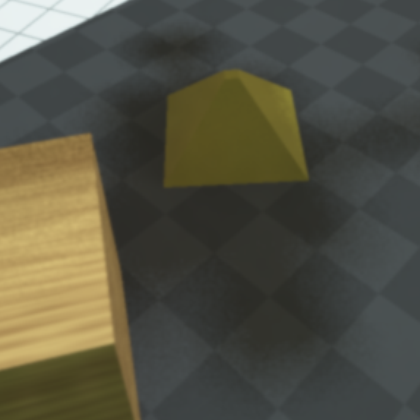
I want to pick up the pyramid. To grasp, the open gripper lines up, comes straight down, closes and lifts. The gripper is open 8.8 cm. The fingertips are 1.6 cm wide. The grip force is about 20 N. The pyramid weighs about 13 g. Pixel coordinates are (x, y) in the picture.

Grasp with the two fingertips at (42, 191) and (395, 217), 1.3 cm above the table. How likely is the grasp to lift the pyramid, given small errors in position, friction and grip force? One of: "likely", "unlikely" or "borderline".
unlikely
